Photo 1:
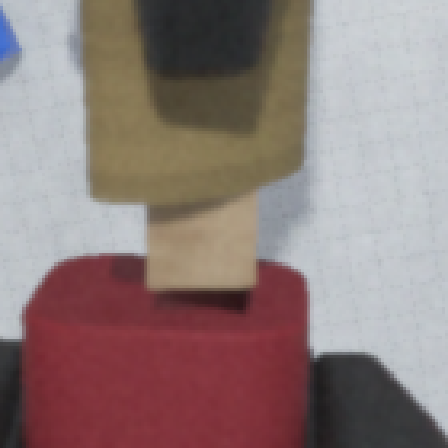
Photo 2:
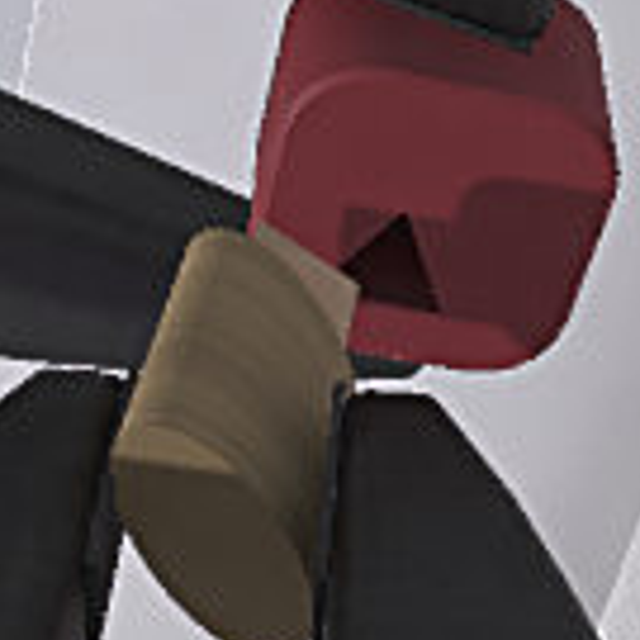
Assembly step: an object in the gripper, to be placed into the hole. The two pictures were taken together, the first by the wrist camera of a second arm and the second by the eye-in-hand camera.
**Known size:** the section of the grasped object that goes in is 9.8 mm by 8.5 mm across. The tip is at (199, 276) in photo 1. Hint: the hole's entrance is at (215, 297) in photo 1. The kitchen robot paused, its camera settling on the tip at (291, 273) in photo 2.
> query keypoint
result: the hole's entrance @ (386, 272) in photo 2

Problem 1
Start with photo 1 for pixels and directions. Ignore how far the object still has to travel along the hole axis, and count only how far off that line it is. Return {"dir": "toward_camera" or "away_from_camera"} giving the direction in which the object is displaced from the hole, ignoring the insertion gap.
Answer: {"dir": "toward_camera"}
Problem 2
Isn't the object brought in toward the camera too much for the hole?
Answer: Yes
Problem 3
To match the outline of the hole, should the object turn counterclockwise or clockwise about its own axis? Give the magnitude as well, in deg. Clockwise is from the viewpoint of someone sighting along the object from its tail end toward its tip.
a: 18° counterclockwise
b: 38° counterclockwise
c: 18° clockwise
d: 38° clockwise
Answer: d
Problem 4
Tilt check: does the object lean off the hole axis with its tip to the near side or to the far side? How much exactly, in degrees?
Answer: 7° to the far side
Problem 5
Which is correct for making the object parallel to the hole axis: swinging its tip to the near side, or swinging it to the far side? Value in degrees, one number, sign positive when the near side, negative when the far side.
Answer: +7
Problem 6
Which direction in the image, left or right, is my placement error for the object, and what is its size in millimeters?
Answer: Left, 2 mm
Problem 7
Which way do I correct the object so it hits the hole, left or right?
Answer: right
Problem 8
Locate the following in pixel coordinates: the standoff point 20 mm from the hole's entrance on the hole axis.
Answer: (220, 92)
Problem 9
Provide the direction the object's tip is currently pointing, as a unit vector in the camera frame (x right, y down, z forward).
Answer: [-0.02, 0.89, 0.46]
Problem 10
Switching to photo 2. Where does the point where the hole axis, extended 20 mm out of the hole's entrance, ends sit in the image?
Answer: (387, 427)
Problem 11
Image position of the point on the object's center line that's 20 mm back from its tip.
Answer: (248, 426)
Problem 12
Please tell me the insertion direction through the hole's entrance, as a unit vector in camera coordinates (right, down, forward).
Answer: [0.03, -0.66, 0.75]
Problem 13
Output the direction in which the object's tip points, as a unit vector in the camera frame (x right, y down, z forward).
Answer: [0.15, -0.63, 0.76]
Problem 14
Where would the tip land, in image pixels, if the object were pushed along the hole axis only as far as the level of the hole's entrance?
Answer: (292, 242)
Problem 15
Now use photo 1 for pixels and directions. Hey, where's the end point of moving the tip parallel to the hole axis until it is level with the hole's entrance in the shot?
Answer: (198, 321)
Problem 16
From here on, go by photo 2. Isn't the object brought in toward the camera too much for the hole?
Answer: Yes
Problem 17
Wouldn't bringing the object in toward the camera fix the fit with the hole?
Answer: No
